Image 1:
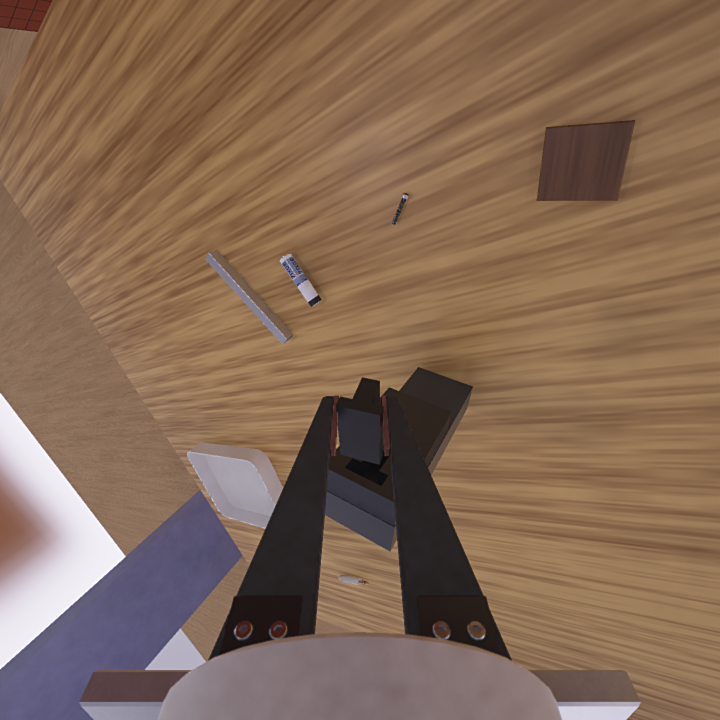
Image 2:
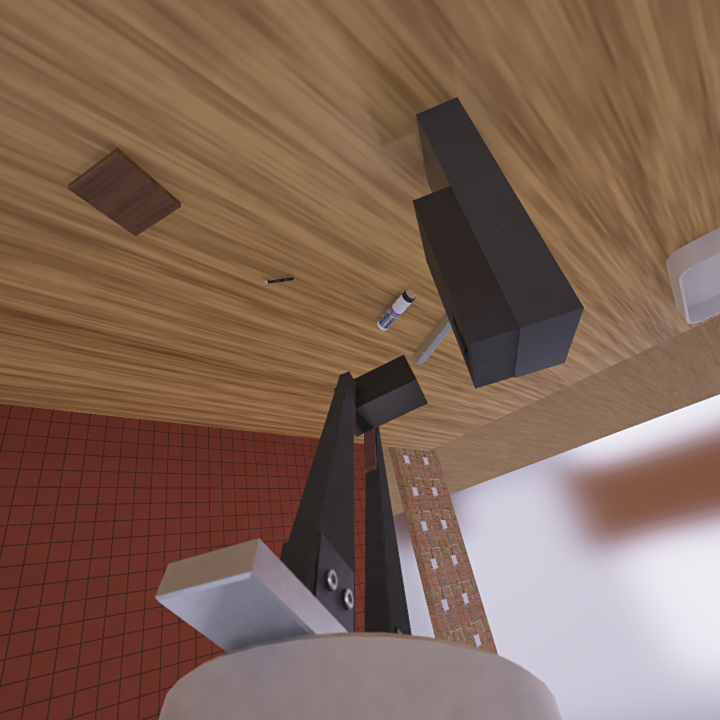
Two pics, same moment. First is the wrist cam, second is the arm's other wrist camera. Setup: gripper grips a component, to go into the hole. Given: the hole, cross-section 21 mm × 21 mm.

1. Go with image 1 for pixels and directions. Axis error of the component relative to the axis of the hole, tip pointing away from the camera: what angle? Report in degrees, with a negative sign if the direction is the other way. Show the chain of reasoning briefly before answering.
Tip at (365, 443)
30 mm back along its center line: (364, 399)
If it were straight, that would be at (370, 393)
The difference has a component of 6.1 px towards the camera
At about 1.52 px/mm, that's 6.1 / 1.52 = 4.0 mm
Its rear end leans asin(4.0 / 30) = 8° that way, so its tip points away from the camera
So: 8
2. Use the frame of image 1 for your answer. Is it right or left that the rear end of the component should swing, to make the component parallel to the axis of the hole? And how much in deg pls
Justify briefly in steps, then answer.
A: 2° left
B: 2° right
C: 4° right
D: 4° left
Tip at (365, 443)
30 mm back along its center line: (364, 399)
If it were straight, that would be at (370, 393)
The difference has a component of 5.1 px left
At about 2.38 px/mm, that's 5.1 / 2.38 = 2.1 mm
Its rear end leans asin(2.1 / 30) = 4° that way, so its tip points right
So: C
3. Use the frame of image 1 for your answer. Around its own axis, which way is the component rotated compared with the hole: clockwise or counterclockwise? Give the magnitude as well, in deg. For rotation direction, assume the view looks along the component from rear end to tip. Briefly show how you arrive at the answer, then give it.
Across its tip, its midline runs from (347, 438) to (384, 448)
Matched to the hole, that would run from (348, 435) to (383, 451)
So it's rolled about 12° counterclockwise
So: Counterclockwise, 12°
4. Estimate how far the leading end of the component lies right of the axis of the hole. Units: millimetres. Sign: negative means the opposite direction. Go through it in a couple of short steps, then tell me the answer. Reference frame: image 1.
Tip at (365, 443), hole at (372, 462)
Gap along the axis ≈ 23.0 mm
Pushed straight in, it lands at (362, 475)
Its miss has a component of 8.5 px left
Scale that way ≈ 1.98 px/mm
Offset = 8.5 / 1.98 = 4.3 mm
So: -4.3
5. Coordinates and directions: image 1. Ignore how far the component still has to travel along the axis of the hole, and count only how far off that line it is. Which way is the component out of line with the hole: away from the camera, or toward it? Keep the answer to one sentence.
It is out of line toward the camera.
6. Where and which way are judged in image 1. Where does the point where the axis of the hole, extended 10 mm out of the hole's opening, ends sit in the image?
(374, 449)
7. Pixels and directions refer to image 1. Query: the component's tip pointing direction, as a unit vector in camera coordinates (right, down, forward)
[0.03, 0.75, 0.67]
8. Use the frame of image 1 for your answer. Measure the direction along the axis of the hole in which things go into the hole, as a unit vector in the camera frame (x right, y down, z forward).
[-0.06, 0.82, 0.57]
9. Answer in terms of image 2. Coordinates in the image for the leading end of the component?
(414, 375)
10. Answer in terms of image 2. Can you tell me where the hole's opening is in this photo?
(460, 337)
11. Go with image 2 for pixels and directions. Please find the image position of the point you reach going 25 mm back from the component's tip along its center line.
(360, 401)
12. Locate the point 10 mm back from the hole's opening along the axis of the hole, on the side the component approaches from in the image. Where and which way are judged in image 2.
(437, 345)
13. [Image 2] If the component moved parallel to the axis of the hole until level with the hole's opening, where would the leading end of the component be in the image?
(468, 357)
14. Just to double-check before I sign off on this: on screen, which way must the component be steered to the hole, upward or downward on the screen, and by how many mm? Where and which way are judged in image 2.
Upward, 9.0 mm
